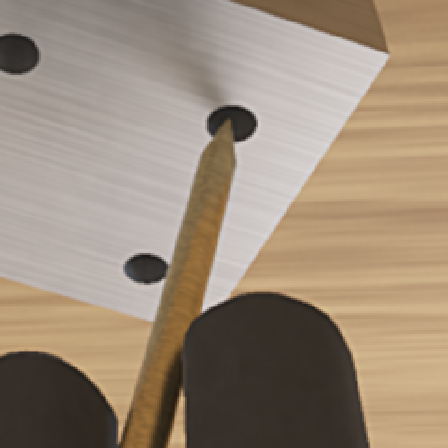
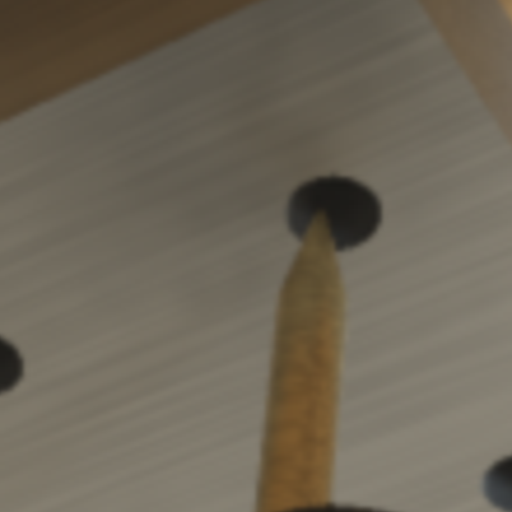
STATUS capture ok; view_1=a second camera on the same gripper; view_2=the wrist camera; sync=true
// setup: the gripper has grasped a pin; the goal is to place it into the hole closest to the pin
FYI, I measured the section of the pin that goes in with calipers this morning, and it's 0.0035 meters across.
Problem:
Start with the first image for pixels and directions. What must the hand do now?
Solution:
Tilt the pin's tail end 14° right and 4° to the near side, pivoting on its tip. Move the pin 1 mm to the far side. Then slide it straight in.
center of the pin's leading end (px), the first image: (228,121)
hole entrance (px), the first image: (231,124)
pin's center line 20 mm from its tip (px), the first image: (183,295)
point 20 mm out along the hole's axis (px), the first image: (246,291)
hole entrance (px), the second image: (333,213)
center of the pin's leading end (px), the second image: (320,214)
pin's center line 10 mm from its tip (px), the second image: (304,384)
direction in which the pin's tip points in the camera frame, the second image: [0.14, -0.73, 0.67]
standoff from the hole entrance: 0 mm
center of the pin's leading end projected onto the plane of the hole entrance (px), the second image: (320,211)
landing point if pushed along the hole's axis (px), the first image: (228,119)
